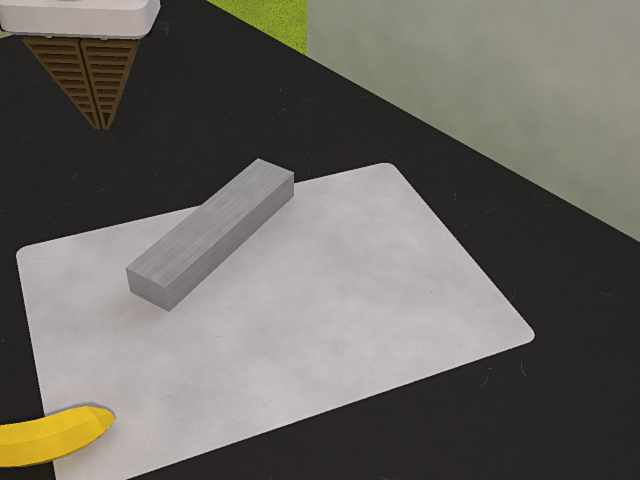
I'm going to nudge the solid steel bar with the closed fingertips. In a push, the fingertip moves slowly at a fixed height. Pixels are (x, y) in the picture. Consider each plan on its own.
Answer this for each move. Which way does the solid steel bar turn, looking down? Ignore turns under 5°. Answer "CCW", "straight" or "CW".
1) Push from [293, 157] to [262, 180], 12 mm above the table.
straight
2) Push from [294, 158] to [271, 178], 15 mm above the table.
straight
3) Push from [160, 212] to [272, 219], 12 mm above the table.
CW
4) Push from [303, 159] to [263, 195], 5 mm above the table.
straight
